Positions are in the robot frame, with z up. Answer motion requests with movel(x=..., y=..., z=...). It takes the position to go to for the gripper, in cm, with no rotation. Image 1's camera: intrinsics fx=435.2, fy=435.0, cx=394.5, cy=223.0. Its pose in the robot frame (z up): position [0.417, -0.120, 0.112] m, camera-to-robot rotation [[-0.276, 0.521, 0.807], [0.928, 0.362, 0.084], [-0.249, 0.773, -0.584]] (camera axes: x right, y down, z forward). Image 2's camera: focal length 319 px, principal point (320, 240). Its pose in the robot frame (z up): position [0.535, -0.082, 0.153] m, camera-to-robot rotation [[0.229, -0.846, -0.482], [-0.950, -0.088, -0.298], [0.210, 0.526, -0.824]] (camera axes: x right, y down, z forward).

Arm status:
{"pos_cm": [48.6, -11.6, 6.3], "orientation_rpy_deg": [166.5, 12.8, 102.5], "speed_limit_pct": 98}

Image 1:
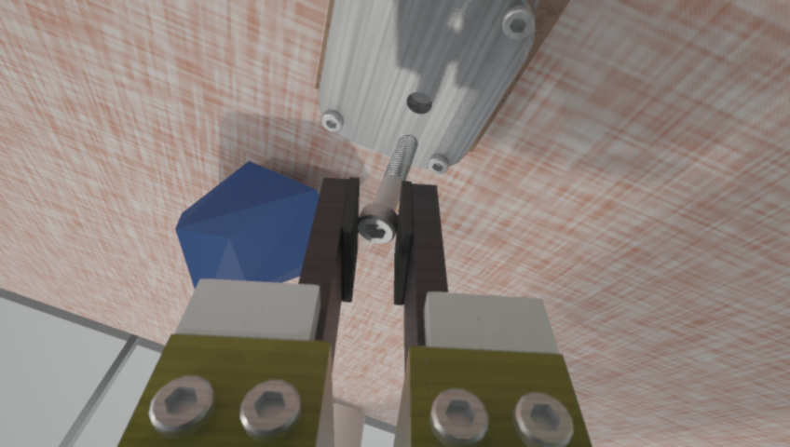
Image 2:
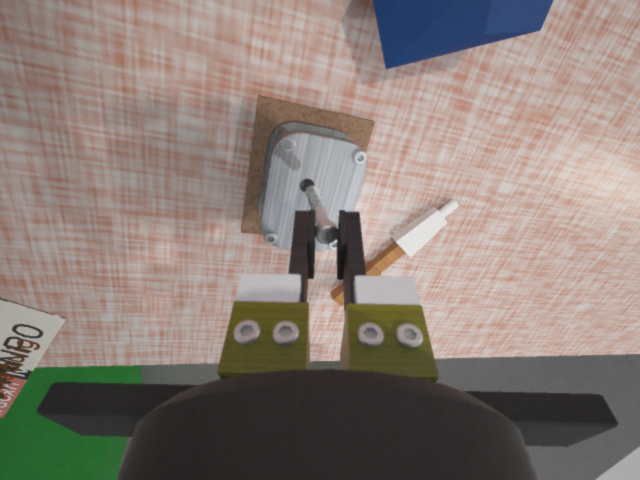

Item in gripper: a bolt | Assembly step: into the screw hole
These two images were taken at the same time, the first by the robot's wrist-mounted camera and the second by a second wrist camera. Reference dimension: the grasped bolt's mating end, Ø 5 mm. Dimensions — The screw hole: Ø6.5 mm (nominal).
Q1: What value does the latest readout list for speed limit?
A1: 98%
